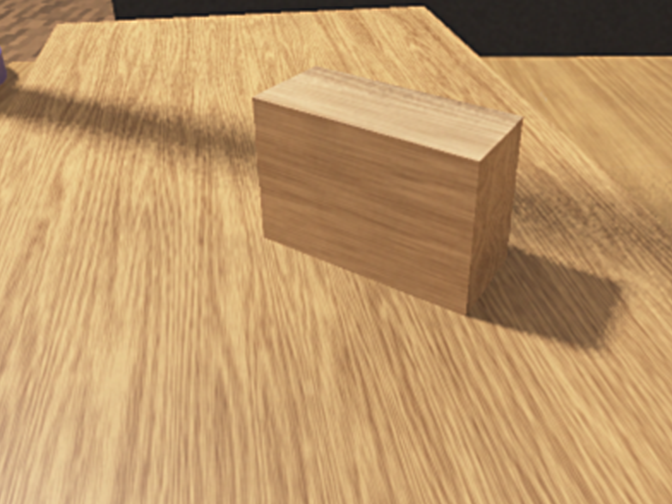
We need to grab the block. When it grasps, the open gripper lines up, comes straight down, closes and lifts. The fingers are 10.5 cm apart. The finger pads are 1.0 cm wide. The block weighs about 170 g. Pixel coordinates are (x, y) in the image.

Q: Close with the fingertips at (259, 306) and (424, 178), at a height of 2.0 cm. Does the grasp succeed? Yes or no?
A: Yes
